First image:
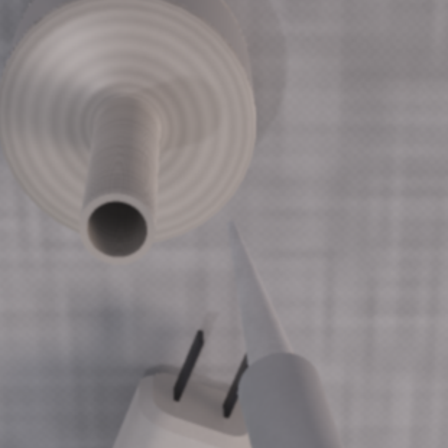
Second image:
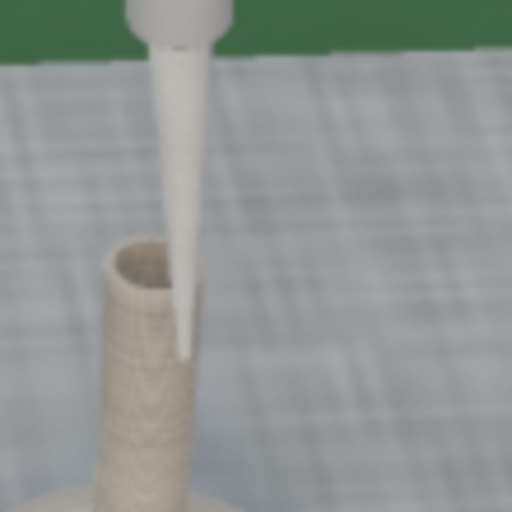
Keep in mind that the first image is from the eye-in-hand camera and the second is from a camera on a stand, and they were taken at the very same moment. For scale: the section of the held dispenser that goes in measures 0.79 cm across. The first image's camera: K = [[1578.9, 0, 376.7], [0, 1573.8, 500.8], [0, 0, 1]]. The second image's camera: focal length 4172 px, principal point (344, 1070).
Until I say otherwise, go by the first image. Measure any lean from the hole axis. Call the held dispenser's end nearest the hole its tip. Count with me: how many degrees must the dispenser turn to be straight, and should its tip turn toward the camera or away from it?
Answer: 4 degrees, away from the camera.
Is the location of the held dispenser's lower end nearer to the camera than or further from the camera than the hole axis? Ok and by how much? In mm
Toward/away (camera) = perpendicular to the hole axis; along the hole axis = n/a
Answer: 1.7 mm nearer
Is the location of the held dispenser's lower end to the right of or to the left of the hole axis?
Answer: right
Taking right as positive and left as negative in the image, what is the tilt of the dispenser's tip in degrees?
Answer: -6°
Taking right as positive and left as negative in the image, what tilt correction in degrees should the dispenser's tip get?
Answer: 6°
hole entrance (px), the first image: (117, 229)
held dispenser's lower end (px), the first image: (231, 225)
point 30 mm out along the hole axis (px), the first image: (110, 301)
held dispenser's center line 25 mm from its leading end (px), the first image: (251, 294)
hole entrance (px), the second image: (154, 264)
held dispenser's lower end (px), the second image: (184, 356)
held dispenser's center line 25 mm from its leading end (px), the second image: (182, 204)
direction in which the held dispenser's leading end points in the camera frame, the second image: [-0.02, 0.59, 0.80]
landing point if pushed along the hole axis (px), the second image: (184, 357)
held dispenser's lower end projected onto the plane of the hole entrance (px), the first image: (231, 224)
